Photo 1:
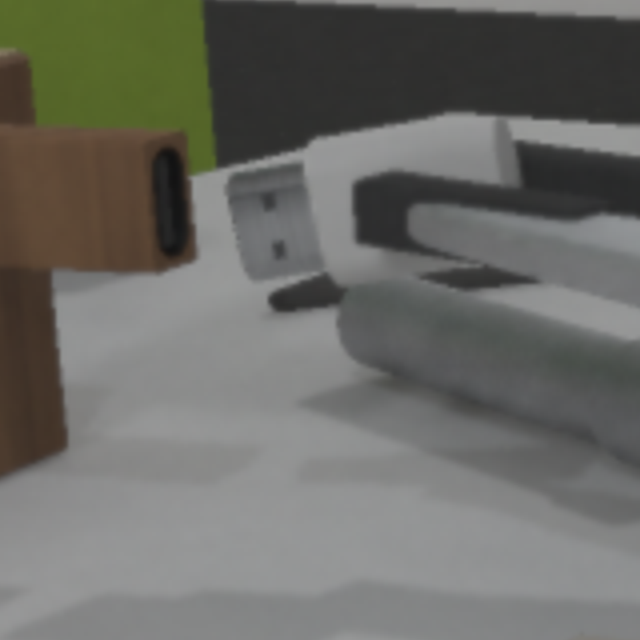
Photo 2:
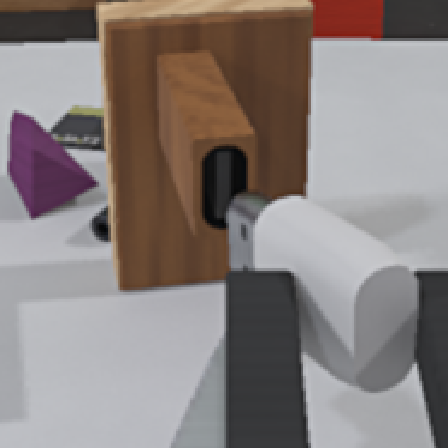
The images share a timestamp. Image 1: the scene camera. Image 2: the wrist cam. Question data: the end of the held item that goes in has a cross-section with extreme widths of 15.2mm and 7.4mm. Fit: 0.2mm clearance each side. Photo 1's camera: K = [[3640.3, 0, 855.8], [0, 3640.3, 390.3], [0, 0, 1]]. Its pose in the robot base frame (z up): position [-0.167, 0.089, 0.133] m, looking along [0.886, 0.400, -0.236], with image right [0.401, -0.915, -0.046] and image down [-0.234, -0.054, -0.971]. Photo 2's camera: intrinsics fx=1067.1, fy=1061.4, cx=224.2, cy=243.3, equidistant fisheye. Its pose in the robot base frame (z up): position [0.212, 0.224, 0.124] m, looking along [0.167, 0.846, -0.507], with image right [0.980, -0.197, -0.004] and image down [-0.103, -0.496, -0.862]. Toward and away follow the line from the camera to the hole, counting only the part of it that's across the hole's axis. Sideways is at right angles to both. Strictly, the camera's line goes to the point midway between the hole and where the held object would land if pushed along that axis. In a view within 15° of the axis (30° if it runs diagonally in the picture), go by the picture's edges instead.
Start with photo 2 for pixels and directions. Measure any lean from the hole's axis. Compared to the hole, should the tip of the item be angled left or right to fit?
Right.

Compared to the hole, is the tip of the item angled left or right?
Left.

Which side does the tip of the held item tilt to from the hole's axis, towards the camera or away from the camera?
Away

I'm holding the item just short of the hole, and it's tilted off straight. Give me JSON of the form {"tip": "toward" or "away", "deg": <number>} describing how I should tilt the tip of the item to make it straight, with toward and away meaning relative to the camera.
{"tip": "toward", "deg": 3.0}

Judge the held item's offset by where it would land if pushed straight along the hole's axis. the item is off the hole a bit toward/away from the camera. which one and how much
away, 4.0 mm
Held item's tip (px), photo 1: (243, 227)
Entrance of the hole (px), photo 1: (170, 202)
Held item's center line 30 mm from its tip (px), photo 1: (451, 192)
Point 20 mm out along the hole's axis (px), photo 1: (295, 207)
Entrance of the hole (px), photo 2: (224, 187)
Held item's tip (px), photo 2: (249, 235)
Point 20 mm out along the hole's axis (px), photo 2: (251, 249)
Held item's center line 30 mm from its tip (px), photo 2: (351, 306)
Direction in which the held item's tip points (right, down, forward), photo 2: [-0.43, -0.32, 0.84]
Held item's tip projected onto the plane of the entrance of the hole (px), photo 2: (236, 205)
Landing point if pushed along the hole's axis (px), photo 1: (180, 225)

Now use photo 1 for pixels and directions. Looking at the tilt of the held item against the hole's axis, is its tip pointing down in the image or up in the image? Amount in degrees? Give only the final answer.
Down, 11.5°

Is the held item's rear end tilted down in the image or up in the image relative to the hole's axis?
Up
